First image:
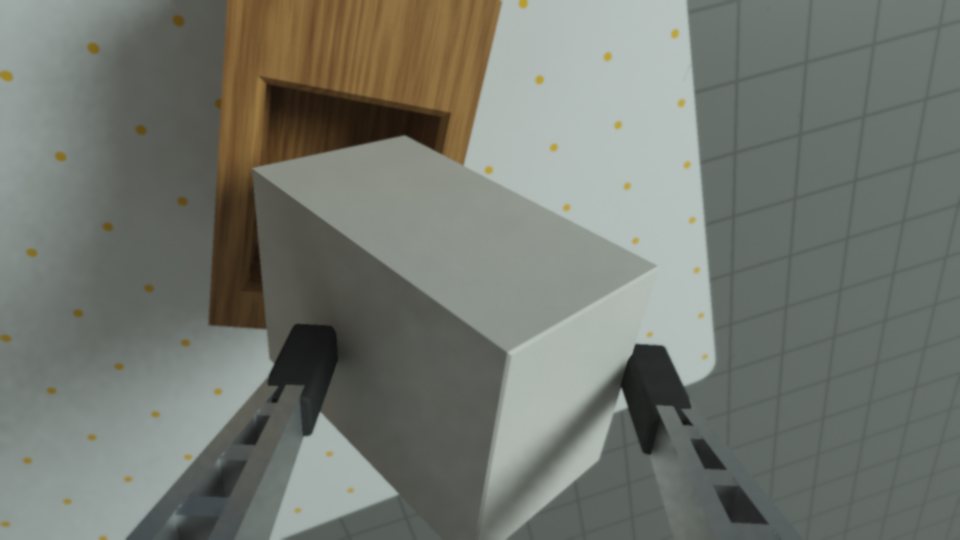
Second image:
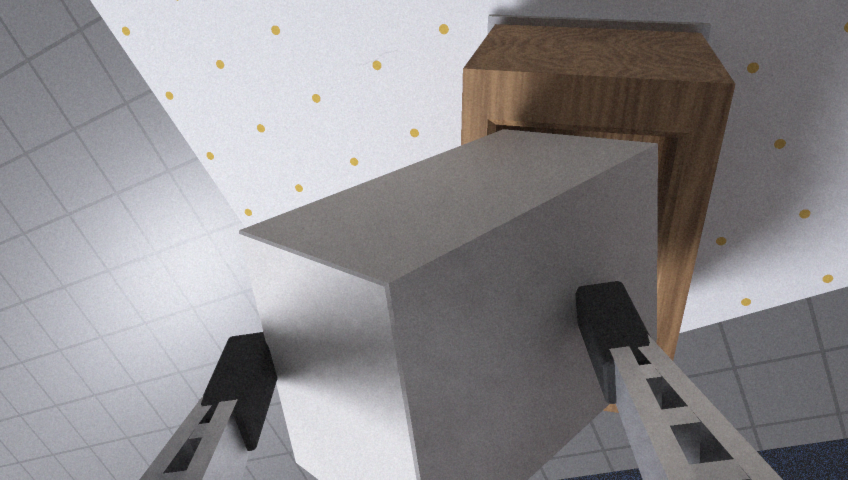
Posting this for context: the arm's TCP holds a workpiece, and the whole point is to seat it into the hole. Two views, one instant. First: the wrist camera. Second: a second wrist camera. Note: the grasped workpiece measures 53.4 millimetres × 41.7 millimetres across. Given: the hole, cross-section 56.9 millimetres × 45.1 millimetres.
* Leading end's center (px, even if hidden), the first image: (335, 247)
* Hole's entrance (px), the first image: (342, 204)
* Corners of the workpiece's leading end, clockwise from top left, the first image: (253, 169), (402, 137), (394, 302), (269, 355)
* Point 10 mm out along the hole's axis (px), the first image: (343, 218)
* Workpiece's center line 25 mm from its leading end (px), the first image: (395, 292)
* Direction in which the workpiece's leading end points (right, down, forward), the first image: [-0.70, -0.45, 0.56]
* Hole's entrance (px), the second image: (572, 233)
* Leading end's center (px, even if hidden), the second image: (578, 241)
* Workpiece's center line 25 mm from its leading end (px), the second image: (515, 279)
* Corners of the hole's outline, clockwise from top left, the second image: (495, 126), (679, 140), (642, 330), (485, 310)
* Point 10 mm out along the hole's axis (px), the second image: (571, 251)
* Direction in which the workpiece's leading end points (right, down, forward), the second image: [0.71, -0.35, 0.61]
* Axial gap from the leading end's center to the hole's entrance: 15.1 mm
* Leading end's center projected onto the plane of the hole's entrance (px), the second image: (580, 214)
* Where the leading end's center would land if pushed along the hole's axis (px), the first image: (334, 223)
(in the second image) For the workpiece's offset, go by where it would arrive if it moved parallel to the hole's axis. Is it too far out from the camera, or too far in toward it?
Too far in toward the camera, 5.9 mm.
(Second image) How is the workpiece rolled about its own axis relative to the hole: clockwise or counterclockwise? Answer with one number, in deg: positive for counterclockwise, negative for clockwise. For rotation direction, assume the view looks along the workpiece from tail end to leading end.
+10
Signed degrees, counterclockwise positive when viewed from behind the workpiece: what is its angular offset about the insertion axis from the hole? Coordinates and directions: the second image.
+10
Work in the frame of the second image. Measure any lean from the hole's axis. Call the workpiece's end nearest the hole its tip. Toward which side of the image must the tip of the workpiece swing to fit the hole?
Left
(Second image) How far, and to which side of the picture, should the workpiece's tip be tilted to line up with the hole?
32° to the left
